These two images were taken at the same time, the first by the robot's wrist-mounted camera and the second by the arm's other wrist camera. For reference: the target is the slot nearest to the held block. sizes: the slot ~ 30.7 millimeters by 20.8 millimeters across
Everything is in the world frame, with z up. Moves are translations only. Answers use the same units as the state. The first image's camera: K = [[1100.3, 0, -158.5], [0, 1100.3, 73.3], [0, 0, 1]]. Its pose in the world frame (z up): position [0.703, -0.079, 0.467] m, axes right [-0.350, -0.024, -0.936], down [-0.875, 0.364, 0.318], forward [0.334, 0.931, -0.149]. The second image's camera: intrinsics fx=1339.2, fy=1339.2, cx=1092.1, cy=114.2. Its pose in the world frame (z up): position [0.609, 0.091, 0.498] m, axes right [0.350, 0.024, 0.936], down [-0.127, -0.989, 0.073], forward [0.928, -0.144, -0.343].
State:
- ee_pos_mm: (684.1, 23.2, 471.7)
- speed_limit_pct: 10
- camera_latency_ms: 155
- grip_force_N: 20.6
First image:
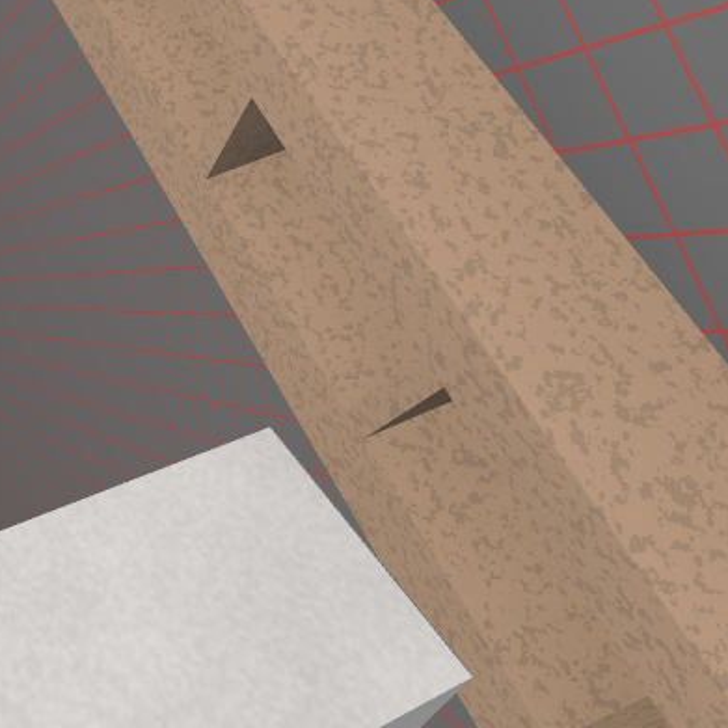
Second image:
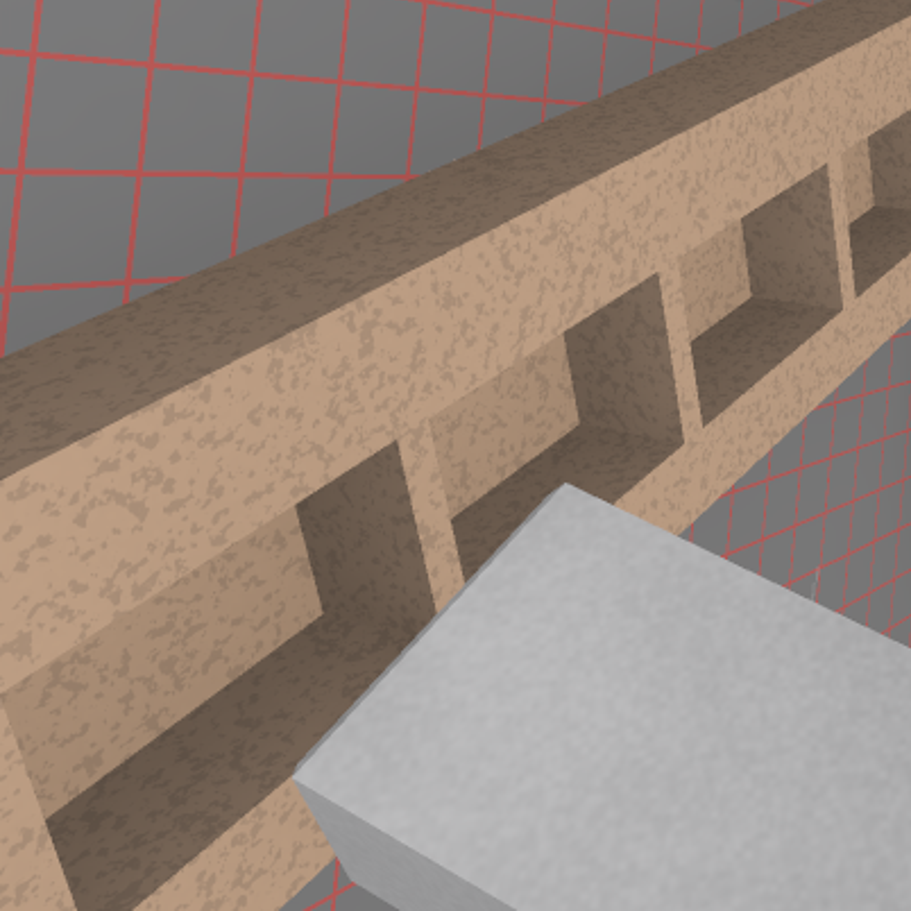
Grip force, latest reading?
20.6 N
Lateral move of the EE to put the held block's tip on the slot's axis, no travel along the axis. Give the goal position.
(679.8, 22.2, 471.7)
